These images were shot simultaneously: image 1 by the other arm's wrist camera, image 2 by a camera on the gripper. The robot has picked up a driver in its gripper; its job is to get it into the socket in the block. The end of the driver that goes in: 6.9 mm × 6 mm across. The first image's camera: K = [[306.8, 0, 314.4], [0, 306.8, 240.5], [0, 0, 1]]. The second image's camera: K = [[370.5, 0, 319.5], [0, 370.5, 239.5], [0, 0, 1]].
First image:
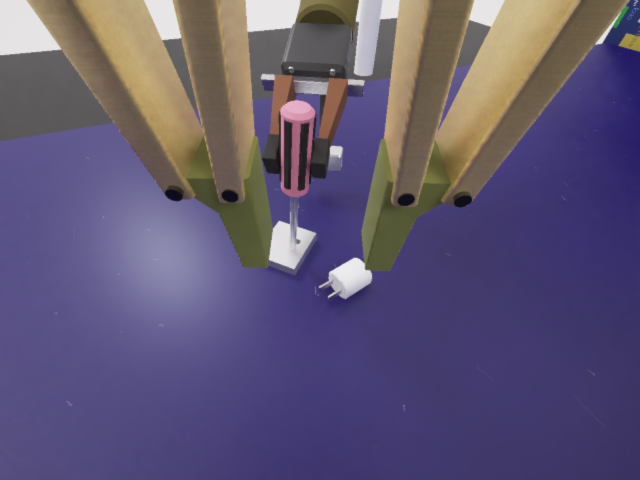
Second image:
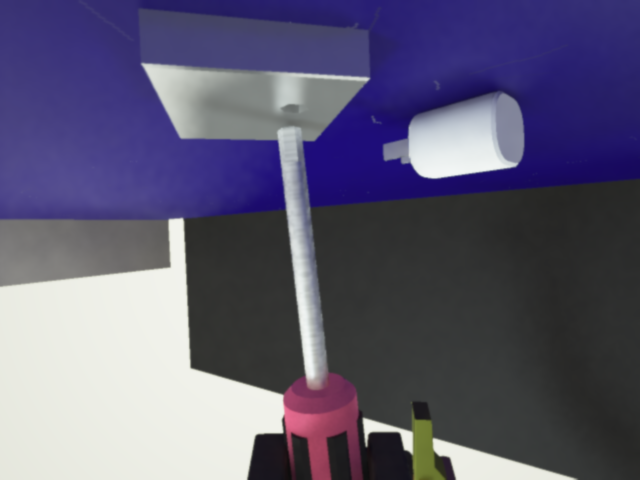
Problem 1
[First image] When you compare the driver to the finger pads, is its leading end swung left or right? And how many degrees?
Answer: 5° left

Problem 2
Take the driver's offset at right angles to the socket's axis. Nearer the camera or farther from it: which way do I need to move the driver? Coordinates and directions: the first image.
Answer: Farther from it.

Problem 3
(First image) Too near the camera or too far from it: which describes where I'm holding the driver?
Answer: Too near the camera.

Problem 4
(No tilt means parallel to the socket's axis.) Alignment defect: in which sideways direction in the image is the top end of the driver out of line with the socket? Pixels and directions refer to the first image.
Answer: Right

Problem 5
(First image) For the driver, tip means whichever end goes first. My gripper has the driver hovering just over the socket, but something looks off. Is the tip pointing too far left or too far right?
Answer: Too far left.

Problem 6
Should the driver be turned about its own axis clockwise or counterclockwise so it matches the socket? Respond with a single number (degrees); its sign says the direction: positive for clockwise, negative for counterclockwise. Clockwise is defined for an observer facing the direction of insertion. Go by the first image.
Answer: +14

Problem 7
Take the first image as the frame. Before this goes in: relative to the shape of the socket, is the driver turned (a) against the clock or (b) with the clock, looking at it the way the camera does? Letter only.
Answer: a

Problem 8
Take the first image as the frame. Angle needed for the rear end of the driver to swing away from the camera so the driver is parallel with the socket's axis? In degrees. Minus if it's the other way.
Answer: +4

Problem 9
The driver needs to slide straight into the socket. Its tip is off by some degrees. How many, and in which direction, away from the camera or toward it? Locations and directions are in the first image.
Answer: 4 degrees, away from the camera.
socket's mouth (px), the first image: (297, 241)
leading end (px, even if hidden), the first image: (292, 247)
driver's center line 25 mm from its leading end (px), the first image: (293, 231)
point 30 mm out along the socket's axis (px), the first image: (296, 220)
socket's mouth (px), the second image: (294, 108)
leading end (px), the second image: (289, 128)
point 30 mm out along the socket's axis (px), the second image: (298, 223)
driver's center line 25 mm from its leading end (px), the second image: (298, 214)
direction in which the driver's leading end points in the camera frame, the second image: [-0.11, -0.99, -0.07]
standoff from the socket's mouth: 2.2 mm
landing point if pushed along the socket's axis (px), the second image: (288, 121)
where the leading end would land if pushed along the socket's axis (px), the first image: (292, 248)

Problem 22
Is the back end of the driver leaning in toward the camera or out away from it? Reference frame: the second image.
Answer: away

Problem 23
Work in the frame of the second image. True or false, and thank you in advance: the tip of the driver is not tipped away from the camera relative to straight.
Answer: True

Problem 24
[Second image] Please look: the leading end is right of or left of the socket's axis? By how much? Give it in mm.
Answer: 1.6 mm left

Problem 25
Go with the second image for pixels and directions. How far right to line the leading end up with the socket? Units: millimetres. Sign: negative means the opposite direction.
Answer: +1.6
